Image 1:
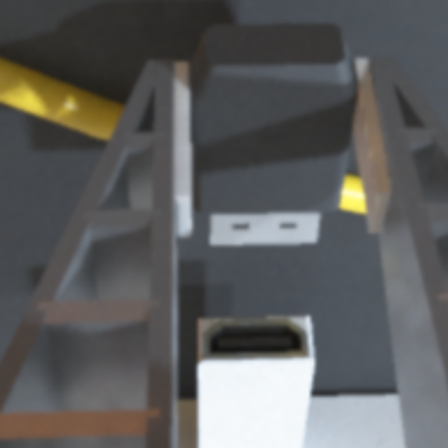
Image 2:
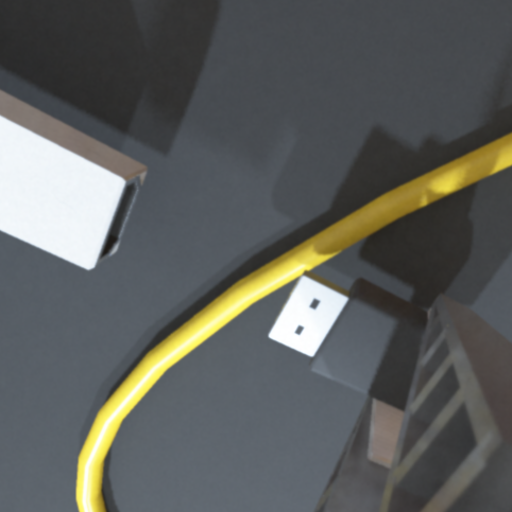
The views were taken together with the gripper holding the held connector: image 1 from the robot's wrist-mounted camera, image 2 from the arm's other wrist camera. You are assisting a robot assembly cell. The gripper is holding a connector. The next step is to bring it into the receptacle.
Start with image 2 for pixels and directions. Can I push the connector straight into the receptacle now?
Yes. It's lined up and straight, so push it straight in.
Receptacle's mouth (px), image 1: (255, 339)
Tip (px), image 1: (262, 230)
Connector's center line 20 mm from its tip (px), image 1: (268, 134)
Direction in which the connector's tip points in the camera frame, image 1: [-0.01, 0.71, 0.71]
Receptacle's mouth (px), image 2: (120, 218)
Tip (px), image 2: (287, 300)
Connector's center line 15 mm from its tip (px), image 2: (361, 336)
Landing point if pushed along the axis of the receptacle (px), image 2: (120, 219)
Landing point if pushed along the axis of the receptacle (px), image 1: (255, 339)

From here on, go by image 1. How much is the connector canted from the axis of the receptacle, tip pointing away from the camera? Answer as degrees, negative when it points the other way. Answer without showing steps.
-1

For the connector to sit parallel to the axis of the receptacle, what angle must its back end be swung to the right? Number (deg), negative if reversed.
0
